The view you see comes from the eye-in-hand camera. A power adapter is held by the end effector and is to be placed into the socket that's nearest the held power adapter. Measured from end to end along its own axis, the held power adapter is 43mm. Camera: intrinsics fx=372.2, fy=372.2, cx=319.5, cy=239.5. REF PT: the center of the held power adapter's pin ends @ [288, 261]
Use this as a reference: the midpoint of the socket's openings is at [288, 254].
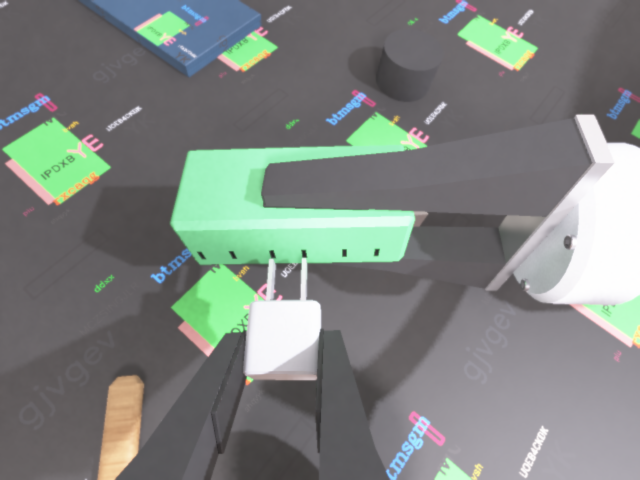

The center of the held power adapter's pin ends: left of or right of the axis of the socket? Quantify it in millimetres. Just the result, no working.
Right, 0.2 mm

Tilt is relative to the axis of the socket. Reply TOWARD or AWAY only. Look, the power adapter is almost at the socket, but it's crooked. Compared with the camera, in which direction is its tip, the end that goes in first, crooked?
TOWARD

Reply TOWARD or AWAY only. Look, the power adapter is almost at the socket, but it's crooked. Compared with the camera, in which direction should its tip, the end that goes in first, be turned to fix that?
AWAY

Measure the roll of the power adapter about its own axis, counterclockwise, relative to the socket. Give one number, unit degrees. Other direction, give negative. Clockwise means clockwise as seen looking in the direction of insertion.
0
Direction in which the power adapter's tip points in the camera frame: [0.01, -0.89, 0.46]
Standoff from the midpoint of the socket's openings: 3.2 mm
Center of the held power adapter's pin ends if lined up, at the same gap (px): [288, 261]
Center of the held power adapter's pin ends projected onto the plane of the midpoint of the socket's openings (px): [289, 254]
